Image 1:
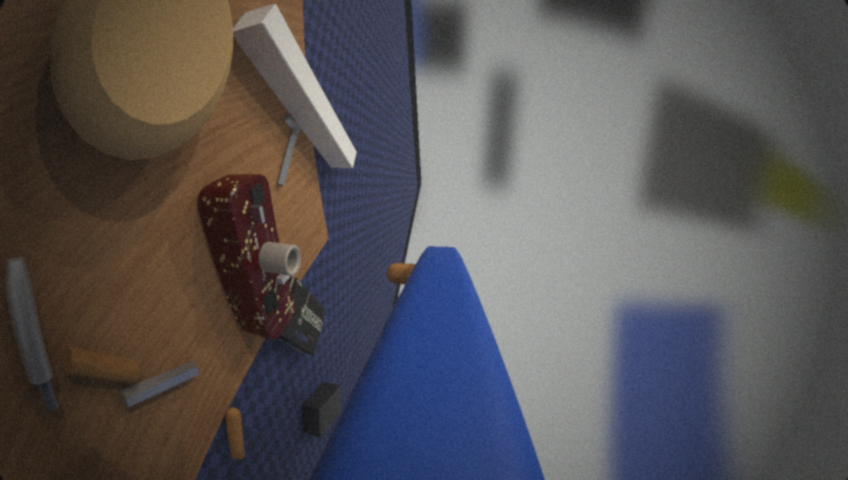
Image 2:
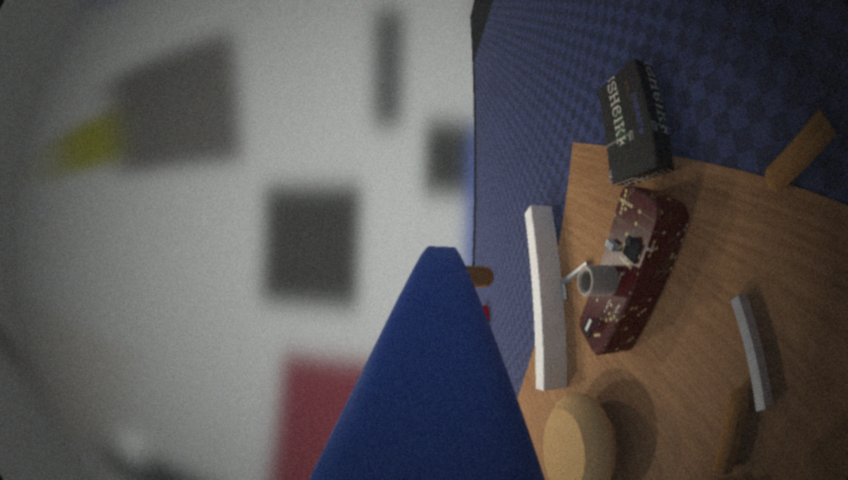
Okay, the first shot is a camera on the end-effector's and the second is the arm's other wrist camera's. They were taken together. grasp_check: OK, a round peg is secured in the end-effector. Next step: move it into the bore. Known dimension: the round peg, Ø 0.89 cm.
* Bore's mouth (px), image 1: (293, 260)
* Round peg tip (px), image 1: (386, 273)
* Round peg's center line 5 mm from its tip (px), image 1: (398, 273)
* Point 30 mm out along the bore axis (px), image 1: (354, 269)
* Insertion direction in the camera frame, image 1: [-0.99, -0.10, 0.10]
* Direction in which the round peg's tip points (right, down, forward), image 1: [-1.00, -0.04, 0.06]
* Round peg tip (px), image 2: (493, 277)
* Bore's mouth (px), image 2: (584, 280)
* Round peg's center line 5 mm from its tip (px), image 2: (482, 276)
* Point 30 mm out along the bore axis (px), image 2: (525, 281)
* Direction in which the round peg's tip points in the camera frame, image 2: [1.00, 0.04, -0.06]
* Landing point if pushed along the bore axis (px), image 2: (583, 277)
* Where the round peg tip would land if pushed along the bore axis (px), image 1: (295, 260)
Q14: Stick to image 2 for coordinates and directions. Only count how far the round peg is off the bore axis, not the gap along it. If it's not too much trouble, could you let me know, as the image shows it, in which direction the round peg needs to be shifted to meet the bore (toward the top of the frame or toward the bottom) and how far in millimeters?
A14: Toward the bottom of the frame, 1.7 mm
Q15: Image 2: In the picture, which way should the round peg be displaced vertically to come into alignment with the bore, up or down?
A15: Down
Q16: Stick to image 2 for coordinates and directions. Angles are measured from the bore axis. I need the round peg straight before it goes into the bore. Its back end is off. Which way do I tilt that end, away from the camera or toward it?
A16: Toward the camera.
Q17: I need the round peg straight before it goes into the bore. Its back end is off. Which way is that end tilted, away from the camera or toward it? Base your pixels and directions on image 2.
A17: Away from the camera.
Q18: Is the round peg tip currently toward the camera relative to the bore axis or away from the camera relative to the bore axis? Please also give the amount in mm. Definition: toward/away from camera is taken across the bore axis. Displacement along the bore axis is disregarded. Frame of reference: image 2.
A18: Away, 0.7 mm
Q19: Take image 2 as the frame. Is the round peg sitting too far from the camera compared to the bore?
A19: Yes
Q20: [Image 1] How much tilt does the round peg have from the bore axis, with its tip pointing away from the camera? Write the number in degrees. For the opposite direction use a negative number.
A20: -2
